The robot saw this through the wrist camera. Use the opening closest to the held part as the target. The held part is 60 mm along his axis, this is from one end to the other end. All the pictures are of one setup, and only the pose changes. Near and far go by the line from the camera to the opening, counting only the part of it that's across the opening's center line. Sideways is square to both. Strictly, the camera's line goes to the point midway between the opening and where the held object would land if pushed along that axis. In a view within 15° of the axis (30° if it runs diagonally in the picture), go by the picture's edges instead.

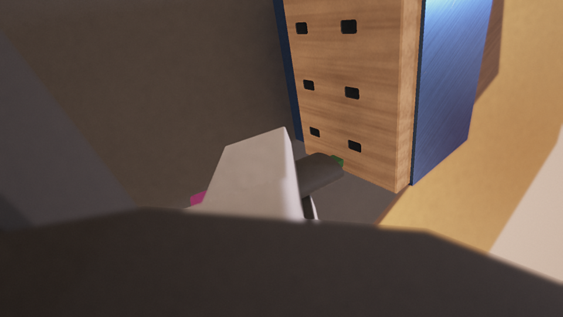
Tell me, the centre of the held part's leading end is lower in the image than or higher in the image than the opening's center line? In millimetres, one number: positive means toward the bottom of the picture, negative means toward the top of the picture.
1
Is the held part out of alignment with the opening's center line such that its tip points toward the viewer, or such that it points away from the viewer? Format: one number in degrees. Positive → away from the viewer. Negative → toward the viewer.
5
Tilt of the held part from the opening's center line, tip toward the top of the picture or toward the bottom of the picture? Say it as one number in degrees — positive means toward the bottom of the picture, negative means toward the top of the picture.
6
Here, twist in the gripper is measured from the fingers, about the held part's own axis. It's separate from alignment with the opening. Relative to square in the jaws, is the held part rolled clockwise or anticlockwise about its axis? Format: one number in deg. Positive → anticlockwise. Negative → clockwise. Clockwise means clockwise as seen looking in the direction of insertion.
-8
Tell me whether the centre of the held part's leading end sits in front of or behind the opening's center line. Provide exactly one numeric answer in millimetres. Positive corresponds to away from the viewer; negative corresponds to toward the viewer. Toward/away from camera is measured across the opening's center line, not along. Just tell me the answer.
-1
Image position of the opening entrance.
(354, 146)
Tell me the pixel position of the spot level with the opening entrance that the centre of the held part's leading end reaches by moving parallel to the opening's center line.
(358, 147)
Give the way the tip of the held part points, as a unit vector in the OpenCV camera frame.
[0.80, -0.31, 0.52]

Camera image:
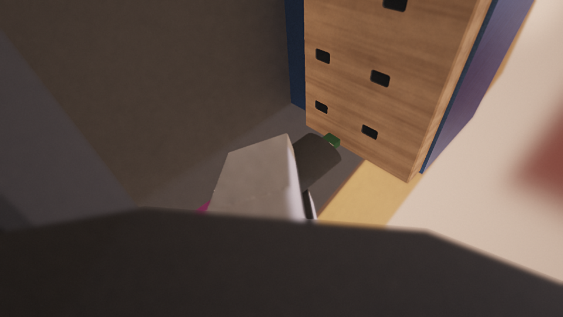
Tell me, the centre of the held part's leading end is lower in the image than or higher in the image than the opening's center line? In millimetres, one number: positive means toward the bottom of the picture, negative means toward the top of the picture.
-6
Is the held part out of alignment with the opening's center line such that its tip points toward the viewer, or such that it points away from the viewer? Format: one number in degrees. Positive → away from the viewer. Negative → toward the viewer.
-2
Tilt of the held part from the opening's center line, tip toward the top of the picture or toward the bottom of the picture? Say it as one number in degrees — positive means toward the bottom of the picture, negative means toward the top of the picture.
2
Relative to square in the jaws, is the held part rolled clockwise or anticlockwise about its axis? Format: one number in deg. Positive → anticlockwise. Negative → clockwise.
-24
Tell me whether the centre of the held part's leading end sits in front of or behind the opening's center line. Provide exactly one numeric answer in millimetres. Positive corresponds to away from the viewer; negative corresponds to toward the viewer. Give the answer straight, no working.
3
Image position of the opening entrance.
(369, 132)
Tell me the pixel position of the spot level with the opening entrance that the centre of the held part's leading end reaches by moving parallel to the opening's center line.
(353, 123)
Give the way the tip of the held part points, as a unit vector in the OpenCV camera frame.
[0.74, -0.53, 0.40]

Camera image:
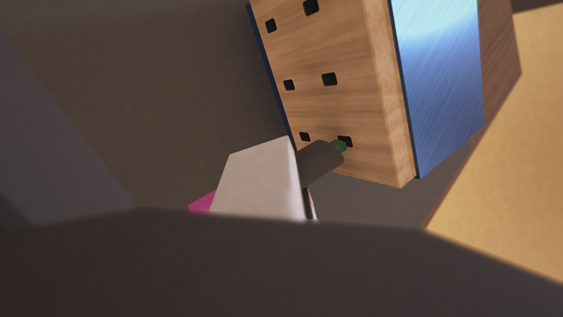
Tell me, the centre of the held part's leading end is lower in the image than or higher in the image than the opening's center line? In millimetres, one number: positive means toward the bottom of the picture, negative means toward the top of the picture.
0
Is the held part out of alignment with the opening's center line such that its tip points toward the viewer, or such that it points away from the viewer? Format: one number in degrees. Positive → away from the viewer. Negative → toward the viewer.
-7
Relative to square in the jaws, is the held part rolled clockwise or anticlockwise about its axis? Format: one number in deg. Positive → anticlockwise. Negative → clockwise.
1
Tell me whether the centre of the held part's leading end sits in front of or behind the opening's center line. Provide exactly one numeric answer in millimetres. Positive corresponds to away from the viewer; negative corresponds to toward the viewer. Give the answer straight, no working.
1
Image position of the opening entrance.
(344, 141)
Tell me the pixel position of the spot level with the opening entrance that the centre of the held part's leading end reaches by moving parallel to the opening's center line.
(342, 143)
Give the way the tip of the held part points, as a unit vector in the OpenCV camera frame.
[0.82, -0.47, 0.33]
